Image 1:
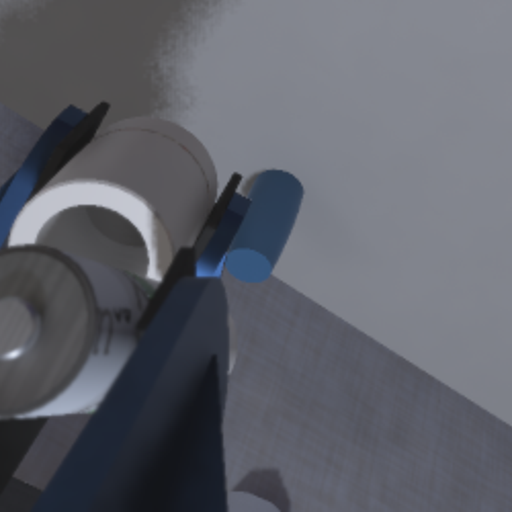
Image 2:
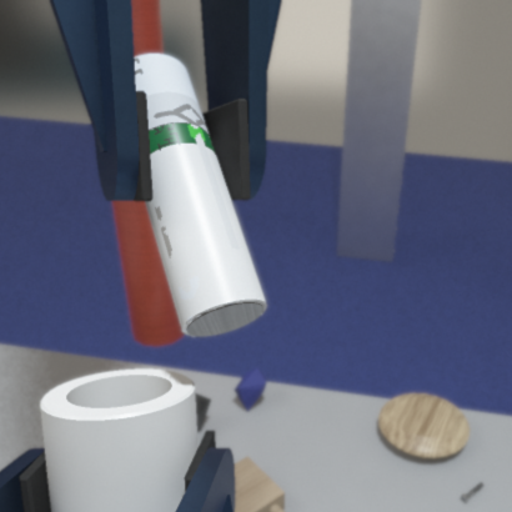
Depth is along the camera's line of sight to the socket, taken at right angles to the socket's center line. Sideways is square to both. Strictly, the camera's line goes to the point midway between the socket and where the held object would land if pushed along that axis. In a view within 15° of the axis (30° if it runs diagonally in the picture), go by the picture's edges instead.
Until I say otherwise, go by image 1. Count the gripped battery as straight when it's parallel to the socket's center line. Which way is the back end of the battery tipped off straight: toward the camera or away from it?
The back end is tipped toward the camera.
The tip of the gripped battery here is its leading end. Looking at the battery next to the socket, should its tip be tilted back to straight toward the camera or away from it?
Its tip should be tilted back toward the camera.
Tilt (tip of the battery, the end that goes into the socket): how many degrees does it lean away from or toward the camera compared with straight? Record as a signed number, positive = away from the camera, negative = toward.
28°
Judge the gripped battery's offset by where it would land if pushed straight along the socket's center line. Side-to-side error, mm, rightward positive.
17.6 mm
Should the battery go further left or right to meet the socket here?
left
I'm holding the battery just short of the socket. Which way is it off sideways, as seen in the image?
Right.
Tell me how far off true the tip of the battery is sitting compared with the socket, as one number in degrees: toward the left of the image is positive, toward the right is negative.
-19°
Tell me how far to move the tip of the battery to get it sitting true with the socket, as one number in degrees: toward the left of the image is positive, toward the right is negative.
19°
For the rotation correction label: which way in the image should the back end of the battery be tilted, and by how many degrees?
Right, 19°
